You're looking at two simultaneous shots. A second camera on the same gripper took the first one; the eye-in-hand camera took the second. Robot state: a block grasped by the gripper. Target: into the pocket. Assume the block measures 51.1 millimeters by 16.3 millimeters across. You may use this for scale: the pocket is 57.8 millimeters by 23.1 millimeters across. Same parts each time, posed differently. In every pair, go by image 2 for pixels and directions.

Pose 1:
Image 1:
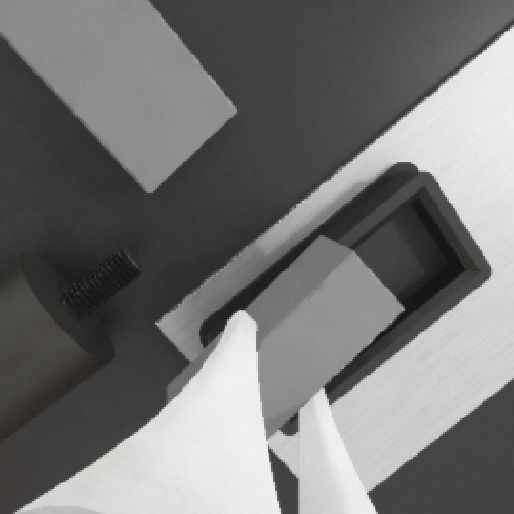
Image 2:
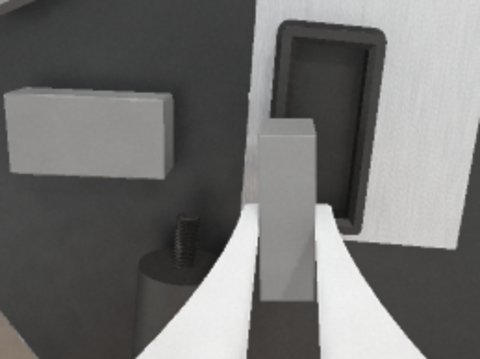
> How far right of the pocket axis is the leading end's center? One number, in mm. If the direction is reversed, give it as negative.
-12.3
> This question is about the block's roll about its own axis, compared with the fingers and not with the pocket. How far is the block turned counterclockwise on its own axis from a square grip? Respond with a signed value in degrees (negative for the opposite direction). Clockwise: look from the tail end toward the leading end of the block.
0
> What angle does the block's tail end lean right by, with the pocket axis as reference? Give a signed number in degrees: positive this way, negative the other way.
0
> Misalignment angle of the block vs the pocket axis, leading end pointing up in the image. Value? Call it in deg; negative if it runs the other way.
0
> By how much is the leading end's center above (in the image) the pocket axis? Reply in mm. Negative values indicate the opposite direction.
-19.3
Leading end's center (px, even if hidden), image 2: (287, 193)
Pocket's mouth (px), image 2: (324, 135)
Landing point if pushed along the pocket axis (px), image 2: (287, 192)
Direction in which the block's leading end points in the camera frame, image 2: [-0.02, -0.27, 0.96]
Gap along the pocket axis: 1.7 mm

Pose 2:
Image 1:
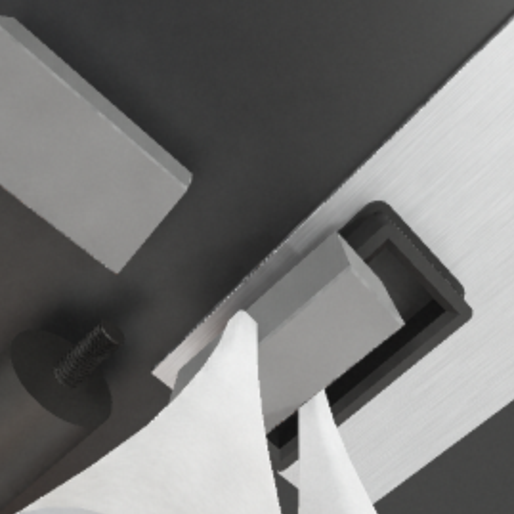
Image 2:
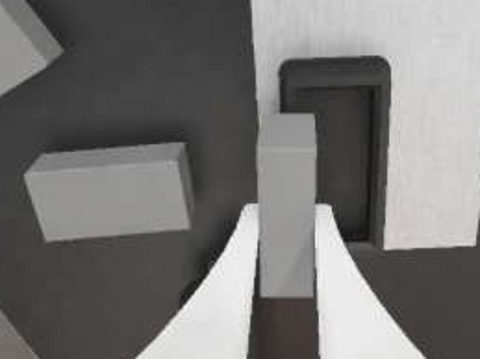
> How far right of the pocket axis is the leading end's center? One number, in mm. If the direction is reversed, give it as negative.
-17.0
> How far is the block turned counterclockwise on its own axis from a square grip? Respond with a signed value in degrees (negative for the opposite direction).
0
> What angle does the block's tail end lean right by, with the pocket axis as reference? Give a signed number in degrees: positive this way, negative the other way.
-2
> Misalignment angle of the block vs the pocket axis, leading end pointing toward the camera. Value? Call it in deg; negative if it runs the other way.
0
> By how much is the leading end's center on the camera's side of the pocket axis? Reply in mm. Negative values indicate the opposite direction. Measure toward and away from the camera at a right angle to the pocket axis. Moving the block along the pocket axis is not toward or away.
-0.4
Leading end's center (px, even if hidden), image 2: (288, 184)
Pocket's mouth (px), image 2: (338, 174)
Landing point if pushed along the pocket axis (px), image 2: (288, 182)
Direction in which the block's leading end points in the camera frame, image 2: [0.00, -0.45, 0.89]
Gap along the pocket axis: 1.9 mm

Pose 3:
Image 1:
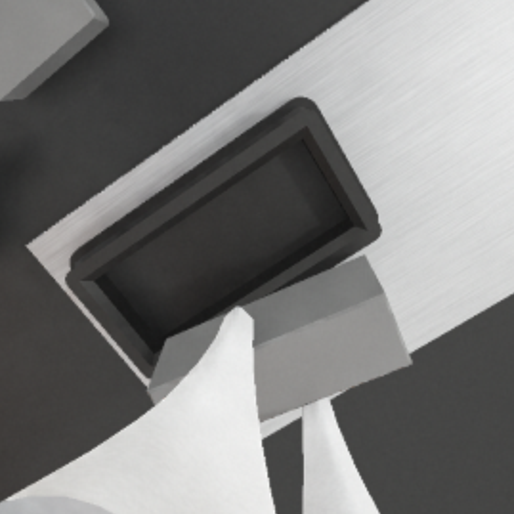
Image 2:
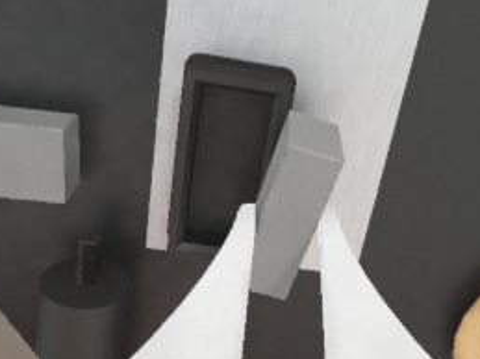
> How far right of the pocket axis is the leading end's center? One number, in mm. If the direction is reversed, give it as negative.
21.0
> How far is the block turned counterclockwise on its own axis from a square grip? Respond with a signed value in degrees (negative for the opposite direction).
-19
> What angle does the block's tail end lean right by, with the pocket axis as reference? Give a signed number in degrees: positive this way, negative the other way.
-2
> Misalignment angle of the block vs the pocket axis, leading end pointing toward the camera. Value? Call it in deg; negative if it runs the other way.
3
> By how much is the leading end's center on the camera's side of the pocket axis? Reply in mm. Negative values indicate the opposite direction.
-0.8
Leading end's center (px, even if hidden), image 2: (288, 184)
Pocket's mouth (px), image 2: (225, 176)
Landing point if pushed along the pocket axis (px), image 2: (288, 182)
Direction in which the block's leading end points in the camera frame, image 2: [0.00, -0.45, 0.89]
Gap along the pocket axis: 1.6 mm

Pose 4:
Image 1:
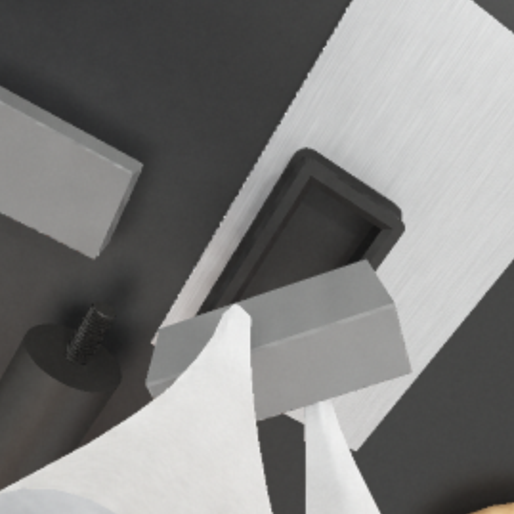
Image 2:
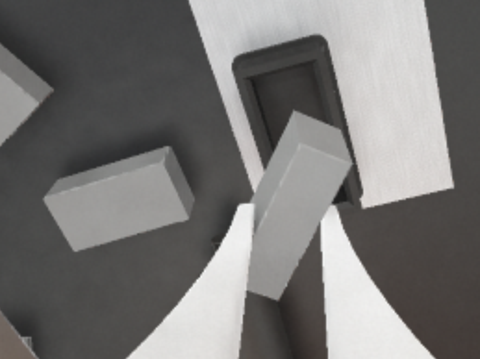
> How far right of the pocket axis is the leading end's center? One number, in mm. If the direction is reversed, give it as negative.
-6.6
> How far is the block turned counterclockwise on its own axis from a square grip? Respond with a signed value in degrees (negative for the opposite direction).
-25
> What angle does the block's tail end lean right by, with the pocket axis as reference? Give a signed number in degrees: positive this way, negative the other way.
3
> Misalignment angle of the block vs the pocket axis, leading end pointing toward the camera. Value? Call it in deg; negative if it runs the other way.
-1
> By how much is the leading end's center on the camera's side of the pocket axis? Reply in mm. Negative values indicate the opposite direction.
-1.8
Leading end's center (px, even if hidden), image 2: (284, 185)
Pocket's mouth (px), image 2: (301, 146)
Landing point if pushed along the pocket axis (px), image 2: (284, 150)
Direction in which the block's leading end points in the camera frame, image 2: [-0.07, -0.44, 0.90]
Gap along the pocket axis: 28.2 mm

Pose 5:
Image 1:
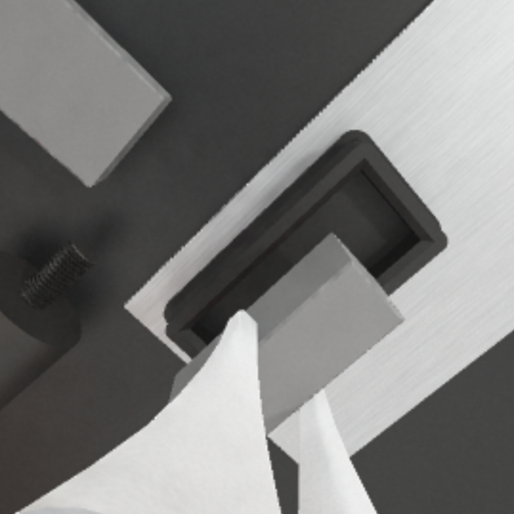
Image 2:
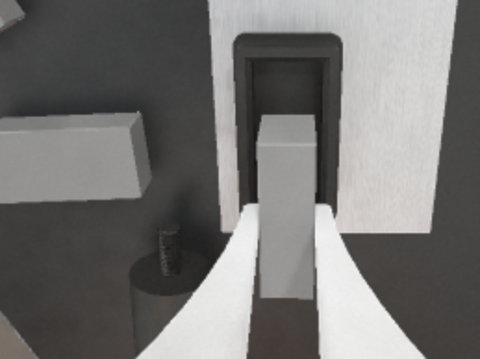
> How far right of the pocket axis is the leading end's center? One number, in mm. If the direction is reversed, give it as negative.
0.7
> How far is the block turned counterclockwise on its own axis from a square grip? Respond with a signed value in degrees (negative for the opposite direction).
0
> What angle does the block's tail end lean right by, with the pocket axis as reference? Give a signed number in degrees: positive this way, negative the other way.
0
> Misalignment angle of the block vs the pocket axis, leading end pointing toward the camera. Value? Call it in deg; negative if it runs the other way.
-1
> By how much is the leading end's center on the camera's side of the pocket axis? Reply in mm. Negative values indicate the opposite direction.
-10.8
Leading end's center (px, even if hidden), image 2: (288, 187)
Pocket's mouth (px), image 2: (287, 148)
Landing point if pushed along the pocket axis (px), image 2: (288, 177)
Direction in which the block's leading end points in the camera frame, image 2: [0.00, -0.40, 0.92]
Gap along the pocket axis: 7.9 mm

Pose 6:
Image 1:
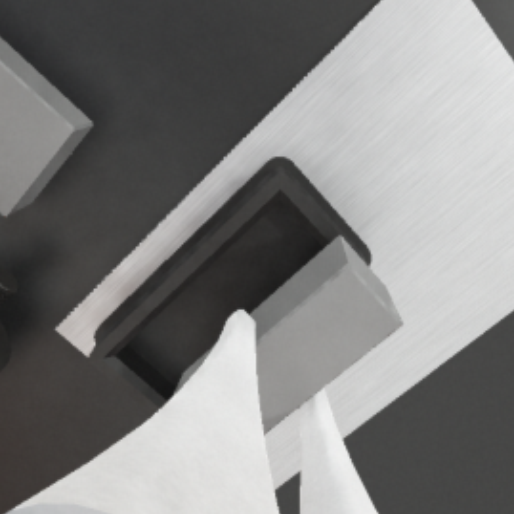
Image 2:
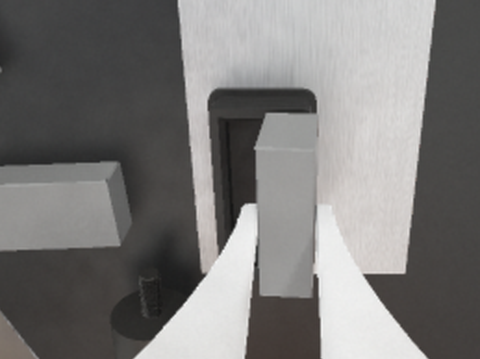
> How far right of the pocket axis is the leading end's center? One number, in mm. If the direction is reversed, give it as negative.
9.9
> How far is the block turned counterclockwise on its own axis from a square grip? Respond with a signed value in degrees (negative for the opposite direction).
0
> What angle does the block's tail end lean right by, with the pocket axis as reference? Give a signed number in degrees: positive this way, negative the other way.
-4
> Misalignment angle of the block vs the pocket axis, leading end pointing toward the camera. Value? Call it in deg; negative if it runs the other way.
1
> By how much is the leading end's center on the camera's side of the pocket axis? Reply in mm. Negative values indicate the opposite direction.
9.4
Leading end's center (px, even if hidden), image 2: (292, 184)
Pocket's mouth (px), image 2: (262, 201)
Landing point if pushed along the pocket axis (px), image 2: (292, 179)
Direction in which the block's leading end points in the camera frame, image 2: [0.07, -0.46, 0.89]
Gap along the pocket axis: 3.7 mm
